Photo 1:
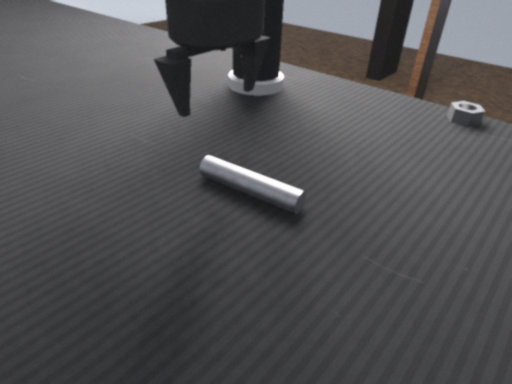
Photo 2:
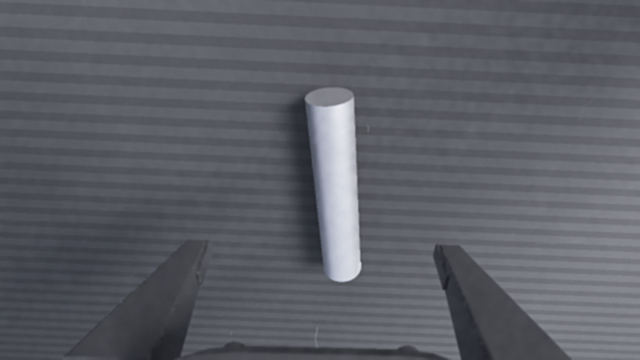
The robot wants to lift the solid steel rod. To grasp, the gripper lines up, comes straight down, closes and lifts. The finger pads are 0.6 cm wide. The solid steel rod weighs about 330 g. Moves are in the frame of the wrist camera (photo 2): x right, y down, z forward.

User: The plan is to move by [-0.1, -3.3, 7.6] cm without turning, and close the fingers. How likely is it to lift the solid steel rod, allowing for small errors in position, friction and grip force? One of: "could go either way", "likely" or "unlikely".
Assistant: likely
